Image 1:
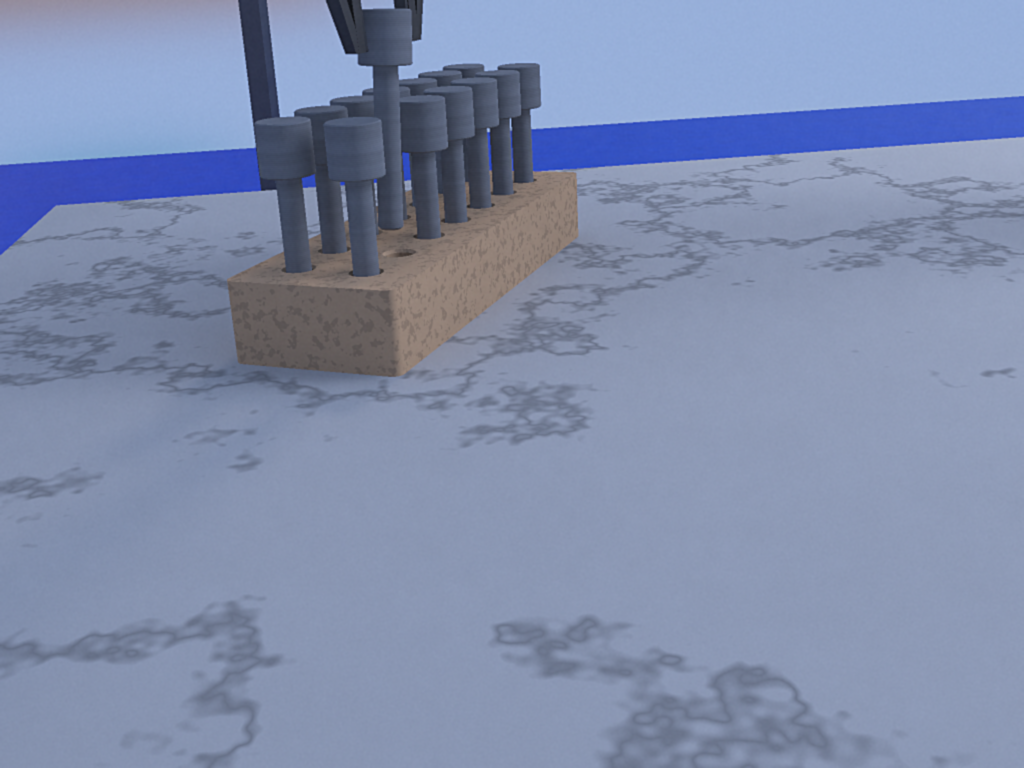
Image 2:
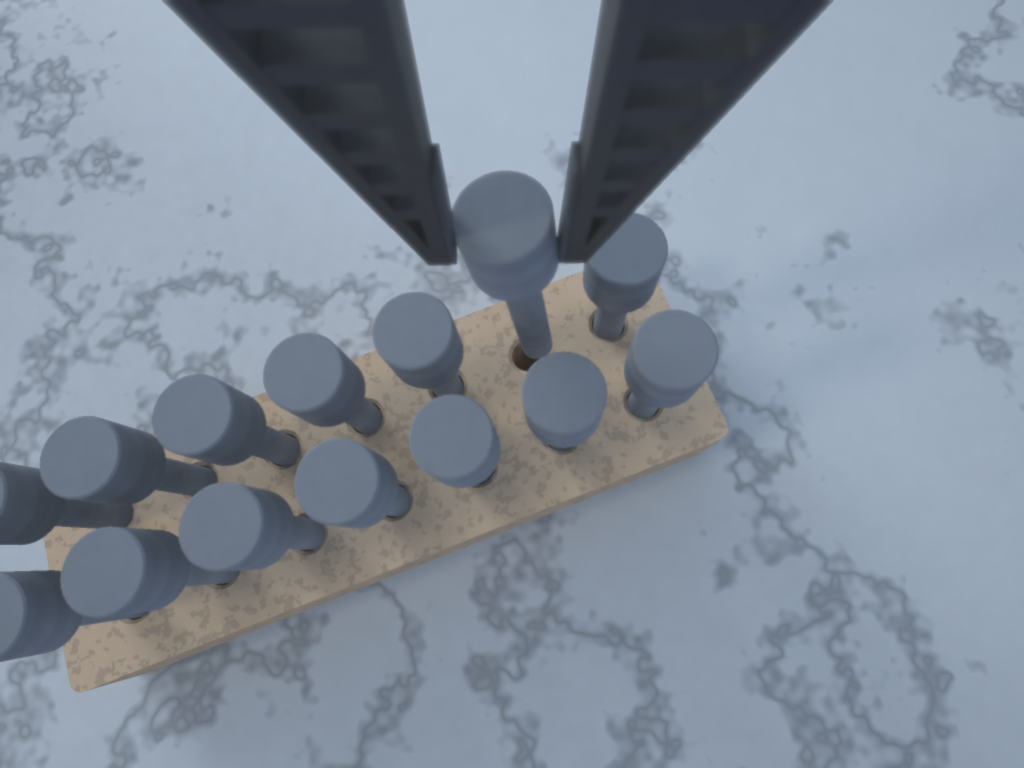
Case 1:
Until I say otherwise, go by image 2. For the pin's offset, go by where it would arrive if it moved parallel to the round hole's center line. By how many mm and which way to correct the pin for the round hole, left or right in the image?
3 mm left

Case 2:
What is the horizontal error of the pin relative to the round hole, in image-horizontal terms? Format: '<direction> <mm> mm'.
right 3 mm

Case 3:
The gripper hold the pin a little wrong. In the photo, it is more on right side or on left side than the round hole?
Right side

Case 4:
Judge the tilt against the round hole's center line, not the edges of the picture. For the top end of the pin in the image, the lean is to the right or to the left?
left

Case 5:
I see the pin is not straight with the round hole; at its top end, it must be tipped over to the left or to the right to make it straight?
It must be tipped to the right.

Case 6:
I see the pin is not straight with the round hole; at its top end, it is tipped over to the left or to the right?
It is tipped to the left.
